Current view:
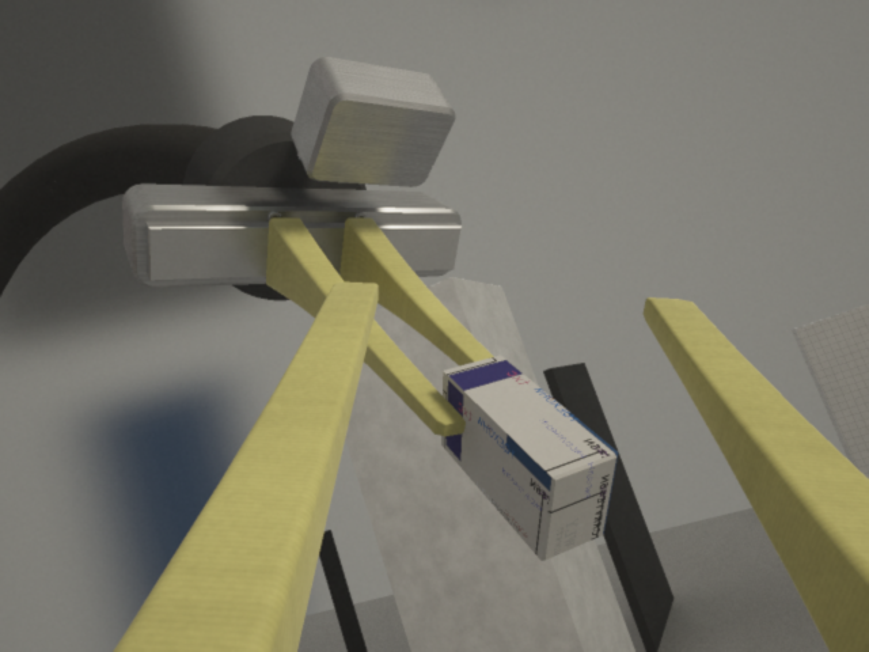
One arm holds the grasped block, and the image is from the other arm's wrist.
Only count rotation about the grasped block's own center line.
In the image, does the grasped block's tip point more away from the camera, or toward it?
toward
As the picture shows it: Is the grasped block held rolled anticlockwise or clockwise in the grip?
anticlockwise
